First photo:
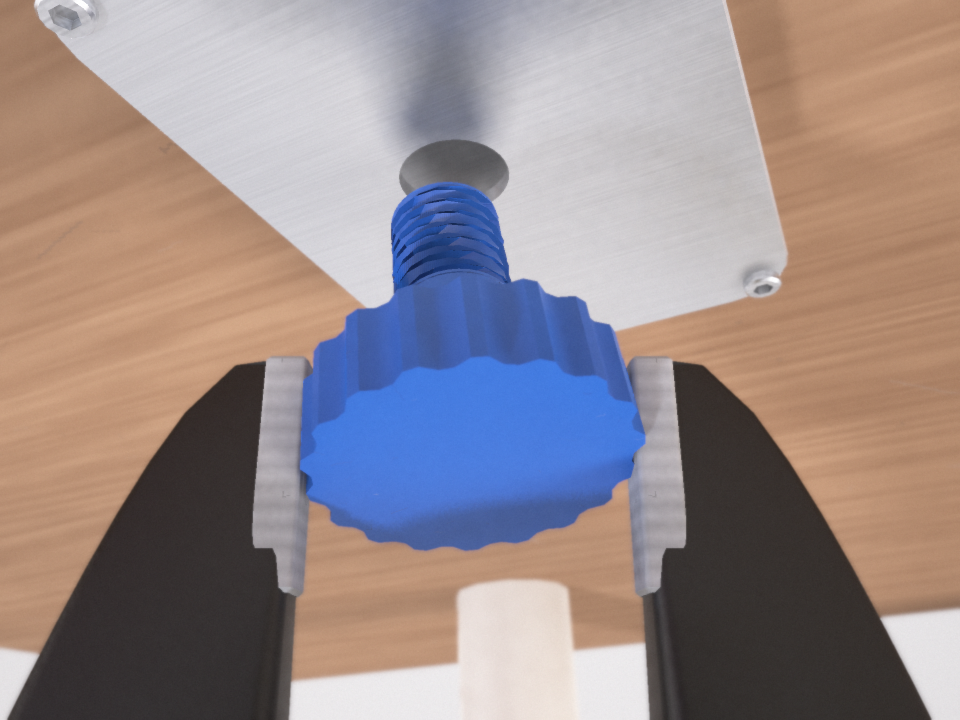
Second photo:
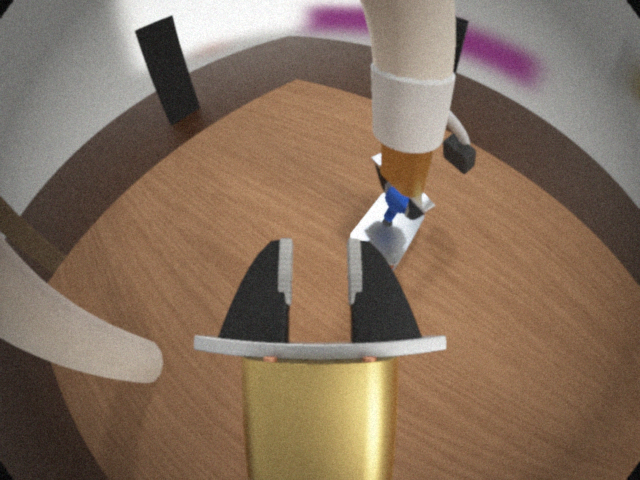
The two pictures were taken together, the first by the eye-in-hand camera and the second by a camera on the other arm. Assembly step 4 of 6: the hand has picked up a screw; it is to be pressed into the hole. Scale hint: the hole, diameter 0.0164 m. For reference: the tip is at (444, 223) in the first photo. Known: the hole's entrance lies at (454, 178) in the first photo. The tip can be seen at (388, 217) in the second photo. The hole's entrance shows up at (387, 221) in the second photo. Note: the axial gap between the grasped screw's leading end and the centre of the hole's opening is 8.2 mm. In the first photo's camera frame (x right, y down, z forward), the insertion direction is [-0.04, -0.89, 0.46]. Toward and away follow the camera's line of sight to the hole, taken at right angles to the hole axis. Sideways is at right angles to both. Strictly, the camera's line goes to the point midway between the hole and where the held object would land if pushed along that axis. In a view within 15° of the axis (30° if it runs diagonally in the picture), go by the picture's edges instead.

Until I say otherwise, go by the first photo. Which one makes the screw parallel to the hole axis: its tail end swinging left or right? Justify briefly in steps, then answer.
Tip at (444, 223)
30 mm back along its center line: (464, 385)
If it were straight, that would be at (450, 413)
The difference has a component of 15.4 px right
At about 8.06 px/mm, that's 15.4 / 8.06 = 1.9 mm
Its tail end leans asin(1.9 / 30) = 4° that way, so its tip points left
Answer: left
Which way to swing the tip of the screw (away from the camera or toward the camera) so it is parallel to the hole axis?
toward
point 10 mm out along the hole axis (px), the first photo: (456, 232)
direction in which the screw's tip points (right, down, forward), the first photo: [-0.10, -0.76, 0.64]
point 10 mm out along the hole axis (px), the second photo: (389, 217)
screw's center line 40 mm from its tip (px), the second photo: (400, 197)
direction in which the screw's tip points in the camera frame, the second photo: [-0.20, 0.55, 0.81]
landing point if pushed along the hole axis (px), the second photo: (386, 221)
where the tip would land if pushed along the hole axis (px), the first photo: (443, 178)
